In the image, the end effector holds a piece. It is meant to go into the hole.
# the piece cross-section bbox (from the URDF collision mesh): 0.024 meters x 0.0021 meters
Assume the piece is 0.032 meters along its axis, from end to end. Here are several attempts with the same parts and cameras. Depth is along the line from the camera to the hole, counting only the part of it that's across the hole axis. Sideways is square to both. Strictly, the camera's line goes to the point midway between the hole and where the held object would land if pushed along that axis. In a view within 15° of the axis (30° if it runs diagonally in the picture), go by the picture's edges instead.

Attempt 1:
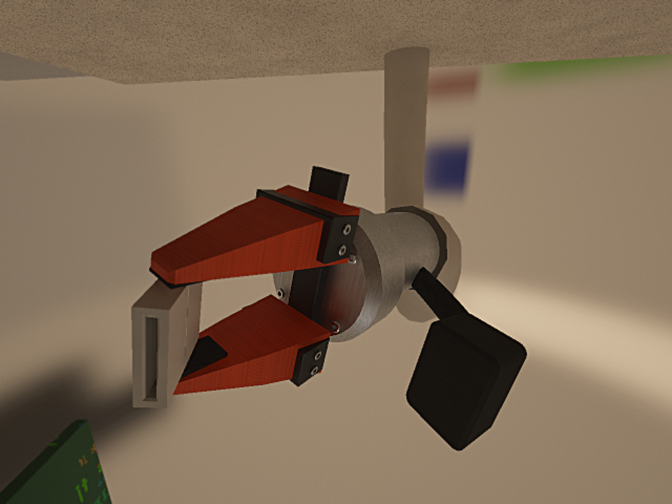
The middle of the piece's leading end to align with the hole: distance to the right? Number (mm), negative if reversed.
-2.5
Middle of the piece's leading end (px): (98, 472)

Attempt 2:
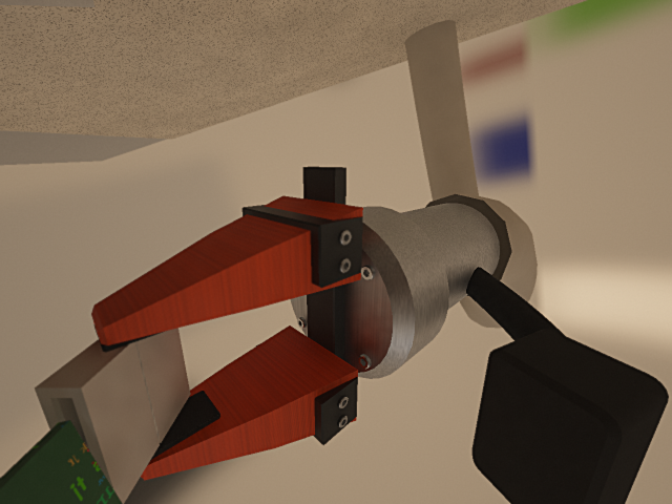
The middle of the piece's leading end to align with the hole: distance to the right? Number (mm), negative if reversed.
-4.4
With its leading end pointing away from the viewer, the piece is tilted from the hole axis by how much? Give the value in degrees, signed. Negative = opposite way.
1.5
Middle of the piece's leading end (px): (97, 472)

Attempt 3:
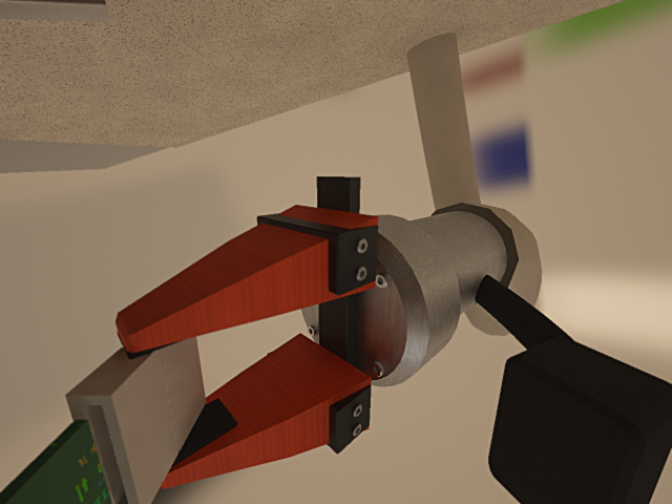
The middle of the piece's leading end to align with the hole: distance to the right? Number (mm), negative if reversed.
0.0
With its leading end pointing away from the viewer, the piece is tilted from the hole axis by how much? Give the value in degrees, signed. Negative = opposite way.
0.0
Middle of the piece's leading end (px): (98, 472)

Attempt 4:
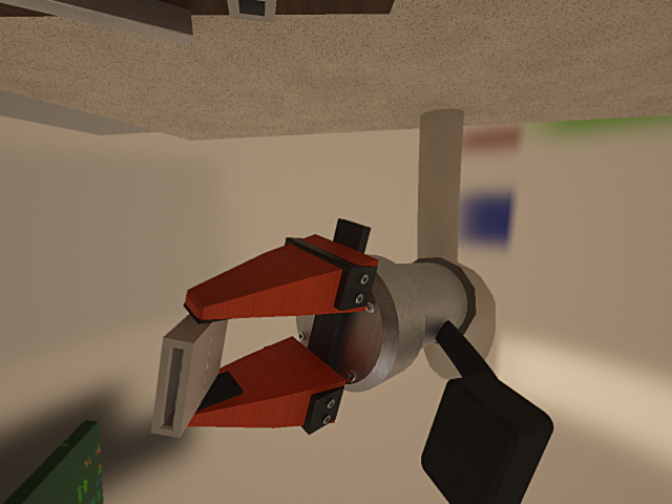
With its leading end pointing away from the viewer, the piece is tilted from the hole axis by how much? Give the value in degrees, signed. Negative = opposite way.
-3.5
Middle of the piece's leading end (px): (96, 472)

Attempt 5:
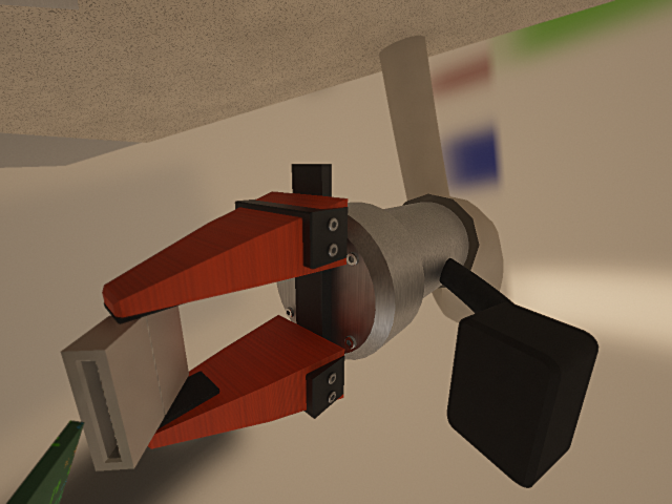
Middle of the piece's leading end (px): (61, 474)

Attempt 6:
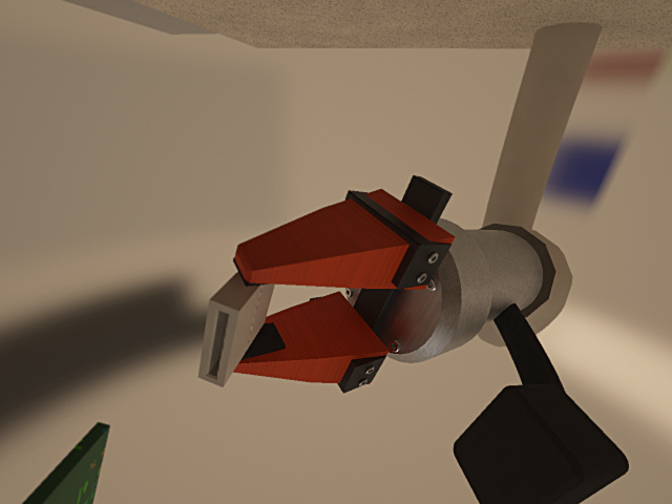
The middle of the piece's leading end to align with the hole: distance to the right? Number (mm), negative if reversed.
3.4
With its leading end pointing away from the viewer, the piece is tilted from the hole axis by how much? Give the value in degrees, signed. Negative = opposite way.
14.0
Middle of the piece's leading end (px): (94, 472)

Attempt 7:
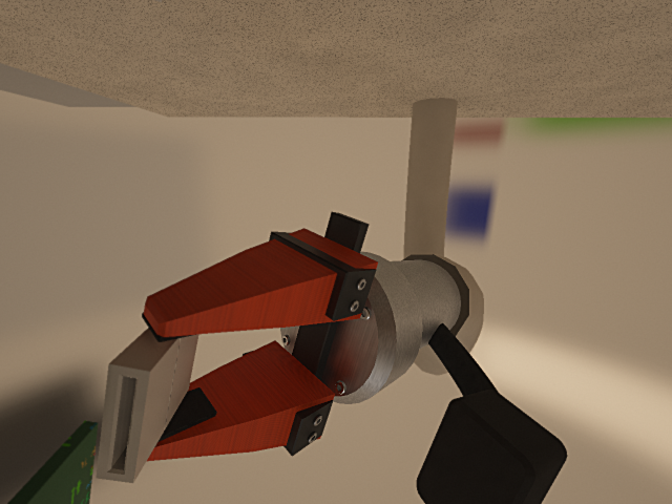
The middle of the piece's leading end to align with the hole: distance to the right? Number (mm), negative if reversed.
-0.2
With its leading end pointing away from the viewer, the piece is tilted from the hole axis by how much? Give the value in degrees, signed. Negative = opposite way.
0.0
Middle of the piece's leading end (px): (86, 474)

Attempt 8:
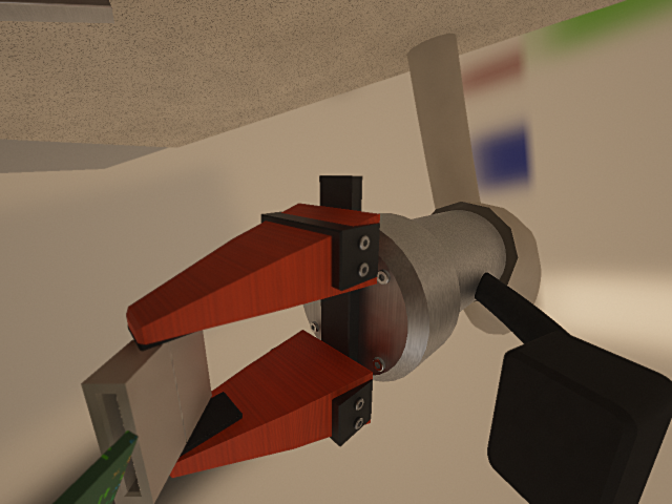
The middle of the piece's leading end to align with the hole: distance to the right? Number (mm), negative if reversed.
-2.6
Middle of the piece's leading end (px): (117, 476)
